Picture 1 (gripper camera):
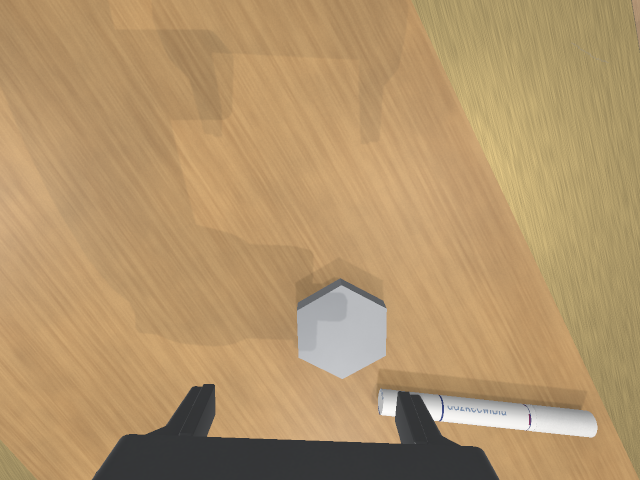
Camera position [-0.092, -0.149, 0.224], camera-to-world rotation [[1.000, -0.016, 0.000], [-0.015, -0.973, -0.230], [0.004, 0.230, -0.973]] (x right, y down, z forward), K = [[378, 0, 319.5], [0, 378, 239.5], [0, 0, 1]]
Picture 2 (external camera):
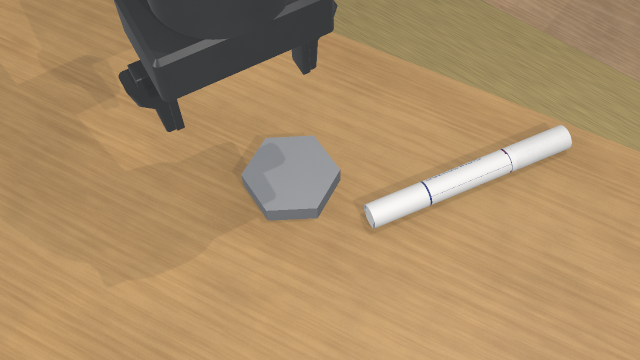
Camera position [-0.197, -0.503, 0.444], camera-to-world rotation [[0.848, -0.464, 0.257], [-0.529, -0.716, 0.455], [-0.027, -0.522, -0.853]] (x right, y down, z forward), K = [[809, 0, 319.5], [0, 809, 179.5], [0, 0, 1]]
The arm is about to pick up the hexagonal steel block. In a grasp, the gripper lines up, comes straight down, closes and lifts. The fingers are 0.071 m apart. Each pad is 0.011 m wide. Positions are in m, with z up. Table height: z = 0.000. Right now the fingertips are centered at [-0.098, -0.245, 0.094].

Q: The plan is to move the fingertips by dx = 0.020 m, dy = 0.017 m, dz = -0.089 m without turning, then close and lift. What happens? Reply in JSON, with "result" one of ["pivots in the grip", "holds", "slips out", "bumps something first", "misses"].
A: {"result": "slips out"}

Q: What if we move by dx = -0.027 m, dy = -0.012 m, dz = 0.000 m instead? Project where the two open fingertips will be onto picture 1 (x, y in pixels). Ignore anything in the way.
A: [150, 426] and [327, 433]

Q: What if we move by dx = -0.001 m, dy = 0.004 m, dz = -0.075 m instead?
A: [247, 310] and [368, 315]

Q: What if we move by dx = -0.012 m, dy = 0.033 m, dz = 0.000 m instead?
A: [175, 322] and [366, 329]

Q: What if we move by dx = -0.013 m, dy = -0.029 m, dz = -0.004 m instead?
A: [192, 454] and [360, 460]

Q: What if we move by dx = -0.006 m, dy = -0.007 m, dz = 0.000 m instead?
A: [202, 415] and [380, 421]

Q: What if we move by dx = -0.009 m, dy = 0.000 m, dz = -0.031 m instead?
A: [214, 357] and [364, 363]

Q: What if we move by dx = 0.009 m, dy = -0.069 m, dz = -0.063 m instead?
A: [267, 433] and [386, 437]

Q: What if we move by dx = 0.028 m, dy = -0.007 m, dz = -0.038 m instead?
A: [293, 361] and [435, 367]
